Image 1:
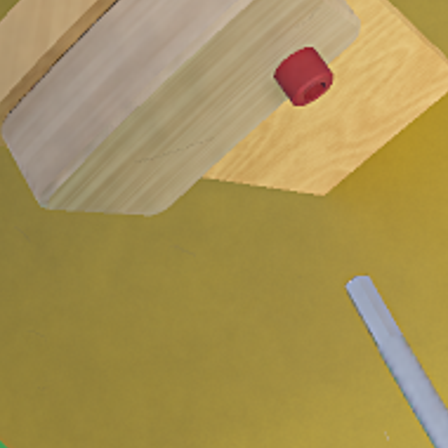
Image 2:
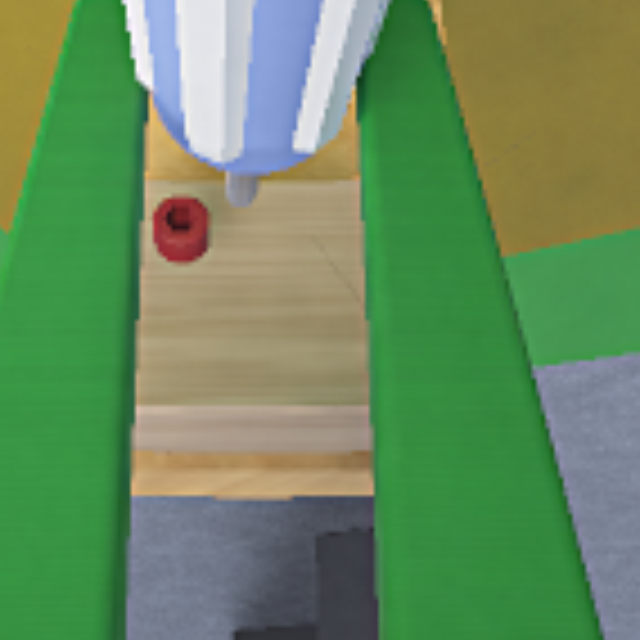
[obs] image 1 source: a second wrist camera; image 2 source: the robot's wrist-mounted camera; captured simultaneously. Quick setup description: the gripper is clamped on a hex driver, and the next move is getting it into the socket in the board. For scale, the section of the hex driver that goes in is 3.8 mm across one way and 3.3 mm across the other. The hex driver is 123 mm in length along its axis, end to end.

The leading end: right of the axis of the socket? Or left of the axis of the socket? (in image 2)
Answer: right
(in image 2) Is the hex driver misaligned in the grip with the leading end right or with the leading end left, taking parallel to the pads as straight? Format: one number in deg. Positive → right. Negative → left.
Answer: -1
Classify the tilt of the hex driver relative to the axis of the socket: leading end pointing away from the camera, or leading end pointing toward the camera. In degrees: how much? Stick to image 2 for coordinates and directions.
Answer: away, 21°
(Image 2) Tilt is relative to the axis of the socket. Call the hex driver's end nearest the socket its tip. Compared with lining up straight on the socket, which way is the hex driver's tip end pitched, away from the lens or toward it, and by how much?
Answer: Away from the lens, 21°
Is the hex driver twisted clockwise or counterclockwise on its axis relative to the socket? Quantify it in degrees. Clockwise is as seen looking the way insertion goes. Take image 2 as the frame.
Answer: Can't tell exactly from this view: probably between 6° clockwise and 37° counterclockwise. A closer look or another angle would help.
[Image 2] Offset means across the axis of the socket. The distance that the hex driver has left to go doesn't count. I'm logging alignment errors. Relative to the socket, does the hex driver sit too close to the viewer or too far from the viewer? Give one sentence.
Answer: It sits too close to the viewer.
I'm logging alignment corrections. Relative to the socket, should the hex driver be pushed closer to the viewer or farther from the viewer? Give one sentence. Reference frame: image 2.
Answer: It should be pushed farther from the viewer.
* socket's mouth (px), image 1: [314, 91]
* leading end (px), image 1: [356, 282]
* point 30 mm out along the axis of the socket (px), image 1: [433, 249]
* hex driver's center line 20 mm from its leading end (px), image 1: [429, 409]
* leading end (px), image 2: [241, 192]
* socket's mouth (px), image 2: [180, 218]
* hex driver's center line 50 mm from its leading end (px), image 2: [250, 82]
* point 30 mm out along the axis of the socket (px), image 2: [171, 89]
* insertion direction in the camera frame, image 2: [0.00, 0.62, 0.79]
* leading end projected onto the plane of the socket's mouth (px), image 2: [242, 309]
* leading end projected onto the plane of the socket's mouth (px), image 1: [236, 114]
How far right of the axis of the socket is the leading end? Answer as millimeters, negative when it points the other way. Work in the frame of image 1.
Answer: -11.1
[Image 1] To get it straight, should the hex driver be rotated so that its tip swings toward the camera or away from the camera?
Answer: Toward the camera
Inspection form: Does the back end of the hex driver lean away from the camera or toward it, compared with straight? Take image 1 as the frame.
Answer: The back end leans 20° toward the camera.
